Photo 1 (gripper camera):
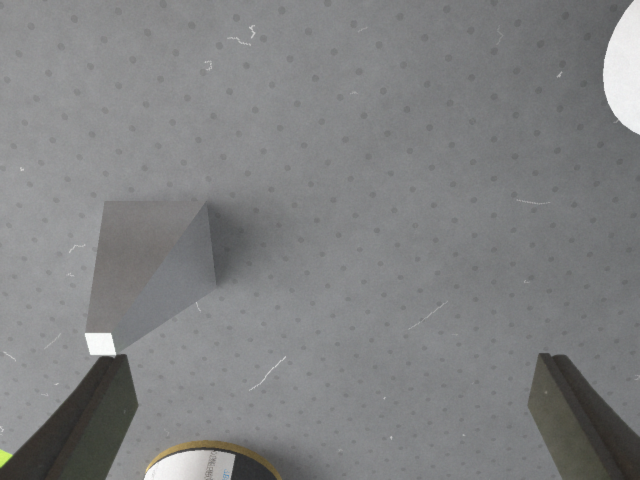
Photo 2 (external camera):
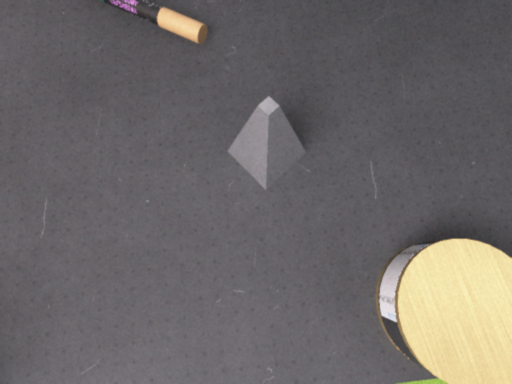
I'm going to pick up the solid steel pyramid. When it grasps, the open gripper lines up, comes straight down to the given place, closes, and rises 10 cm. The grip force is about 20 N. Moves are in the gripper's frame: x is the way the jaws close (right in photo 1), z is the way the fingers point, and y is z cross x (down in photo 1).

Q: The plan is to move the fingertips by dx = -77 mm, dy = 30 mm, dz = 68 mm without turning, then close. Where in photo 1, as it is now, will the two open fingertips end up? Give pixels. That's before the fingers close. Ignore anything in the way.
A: [8, 318] and [247, 317]

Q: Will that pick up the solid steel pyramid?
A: Yes
